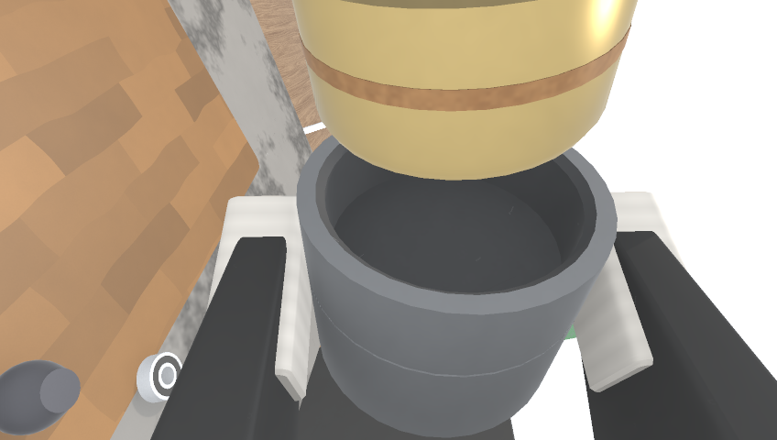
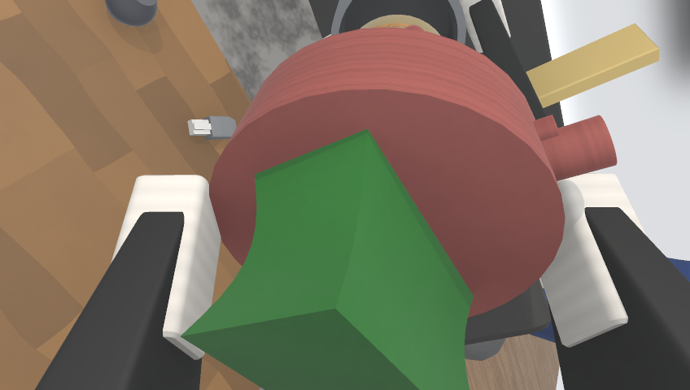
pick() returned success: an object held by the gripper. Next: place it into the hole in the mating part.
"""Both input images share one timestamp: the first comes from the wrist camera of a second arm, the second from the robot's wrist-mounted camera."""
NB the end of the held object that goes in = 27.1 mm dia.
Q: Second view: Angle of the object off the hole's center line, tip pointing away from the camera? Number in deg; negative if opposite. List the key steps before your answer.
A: If it were straight, the object would be seen about 22° from end-on
It's seen about 27° from end-on
Its back end leans 27 - 22 = 5° further from the camera, so its tip points nearer to the camera
So: -5
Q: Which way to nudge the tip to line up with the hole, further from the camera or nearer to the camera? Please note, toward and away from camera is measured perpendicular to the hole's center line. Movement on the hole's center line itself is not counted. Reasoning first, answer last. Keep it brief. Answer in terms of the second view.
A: The second view: tip at (395, 66), hole at (397, 42)
The first view: tip at (455, 94), hole at (453, 183)
Let g be the gap along the axis, d the offset away from the second view's camera, and s the offset to the right in the second view
s ≈ -0.8 mm
In the second view it looks 5.9 mm out along the axis: 0.33 g + 0.94 d + 0.01 s = 5.9
In the first view it looks 8.7 mm out along the axis: 0.78 g - 0.61 d - 0.09 s = 8.7
Solving: g = 12.5 mm, d = 1.9 mm
So: nearer
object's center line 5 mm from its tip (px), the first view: (456, 44)
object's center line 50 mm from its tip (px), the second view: (380, 204)
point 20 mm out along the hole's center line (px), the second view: (399, 70)
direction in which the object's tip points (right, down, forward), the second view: [0.14, -0.70, 0.70]
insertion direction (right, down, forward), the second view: [0.07, -0.64, 0.76]
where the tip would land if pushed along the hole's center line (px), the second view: (394, 49)
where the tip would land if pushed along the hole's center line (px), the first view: (442, 191)
